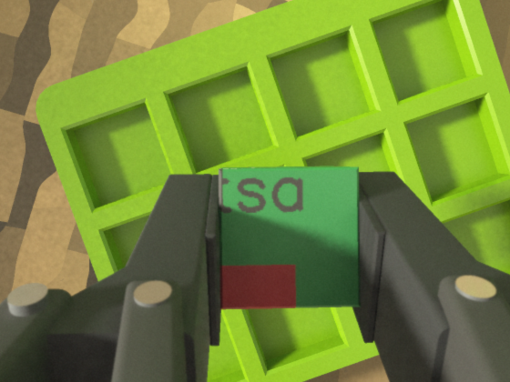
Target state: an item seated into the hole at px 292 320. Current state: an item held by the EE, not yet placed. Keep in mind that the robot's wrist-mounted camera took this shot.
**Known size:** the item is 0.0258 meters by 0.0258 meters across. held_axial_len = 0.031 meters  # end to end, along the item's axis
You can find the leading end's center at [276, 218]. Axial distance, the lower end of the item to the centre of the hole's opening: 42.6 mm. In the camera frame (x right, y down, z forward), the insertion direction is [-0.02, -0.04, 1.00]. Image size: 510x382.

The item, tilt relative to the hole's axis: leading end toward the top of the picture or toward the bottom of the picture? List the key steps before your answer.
Leading end at [276, 218]
30 mm back along its center line: [289, 237]
If it were straight, that would be at [288, 244]
The difference has a component of 6.8 px toward the top of the picture
At about 5.36 px/mm, that's 6.8 / 5.36 = 1.3 mm
Its rear end leans asin(1.3 / 30) = 2° that way, so its leading end points toward the bottom of the picture
Answer: Down

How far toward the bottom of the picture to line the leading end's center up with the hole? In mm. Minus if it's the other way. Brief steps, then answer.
Leading end at [276, 218], hole at [292, 320]
Gap along the axis ≈ 42.6 mm
Pushed straight in, it lands at [266, 198]
Its miss has a component of 121.8 px toward the top of the picture
Scale that way ≈ 2.94 px/mm
Offset = 121.8 / 2.94 = 41.4 mm
Answer: 41.4

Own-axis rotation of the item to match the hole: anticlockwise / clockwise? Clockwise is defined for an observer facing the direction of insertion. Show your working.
Across its leading end, its midline runs from [225, 219] to [326, 218]
Matched to the hole, that would run from [228, 235] to [323, 202]
So it's rolled about 19° clockwise
Answer: Anticlockwise

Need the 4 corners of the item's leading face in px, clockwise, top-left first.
[225, 169], [325, 168], [326, 268], [226, 269]

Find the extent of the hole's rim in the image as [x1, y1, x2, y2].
[240, 268, 345, 372]

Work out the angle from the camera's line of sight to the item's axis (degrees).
8°
